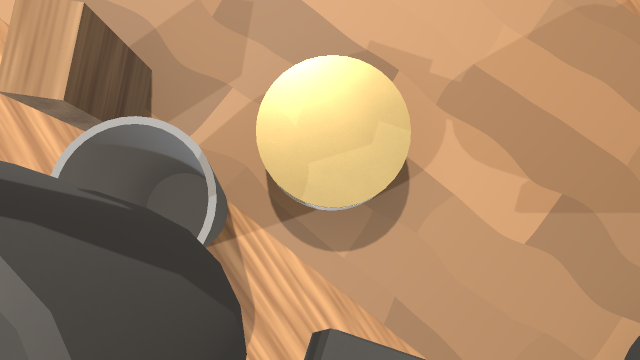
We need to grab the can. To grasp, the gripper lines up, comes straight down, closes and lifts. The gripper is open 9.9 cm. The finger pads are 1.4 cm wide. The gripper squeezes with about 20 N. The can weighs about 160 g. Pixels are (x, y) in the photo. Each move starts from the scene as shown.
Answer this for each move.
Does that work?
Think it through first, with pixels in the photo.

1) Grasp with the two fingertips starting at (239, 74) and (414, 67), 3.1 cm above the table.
Way in: clear.
The fingers overlap it by 0.4 cm from their tips.
They meet a corner or a slope.
That's too steep for friction to hold.
Answer: No.

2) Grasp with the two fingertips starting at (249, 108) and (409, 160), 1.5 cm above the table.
Way in: clear.
The fingers overlap it by 2.0 cm from their tips.
Width at the pads: 8.4 cm
Once gripped, the pads press on it head-on.
Weight: about 160 g
Center of mass: (332, 136), 0.2 cm horizontally from the middle of where it's gripped
The pads can hold that.
Answer: Yes.

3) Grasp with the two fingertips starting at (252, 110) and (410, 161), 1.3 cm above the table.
Way in: clear.
The fingers overlap it by 2.2 cm from their tips.
Width at the pads: 8.4 cm
Once gripped, the pads press on it head-on.
Weight: about 160 g
Center of mass: (332, 136), 0.2 cm horizontally from the middle of where it's gripped
The pads can hold that.
Answer: Yes.

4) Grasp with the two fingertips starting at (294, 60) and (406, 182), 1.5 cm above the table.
Way in: clear.
The fingers overlap it by 2.0 cm from their tips.
Width at the pads: 8.3 cm
Once gripped, the pads press on it about 5° from head-on.
Weight: about 160 g
Center of mass: (332, 136), 1.4 cm horizontally from the middle of where it's gripped
The pads can hold that.
Answer: Yes.

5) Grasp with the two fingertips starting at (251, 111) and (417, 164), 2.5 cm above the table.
Way in: clear.
The fingers overlap it by 1.0 cm from their tips.
Width at the pads: 8.4 cm
Once gripped, the pads press on it head-on.
Weight: about 160 g
Center of mass: (332, 136), 0.2 cm horizontally from the middle of where it's gripped
The pads can hold that.
Answer: Yes.
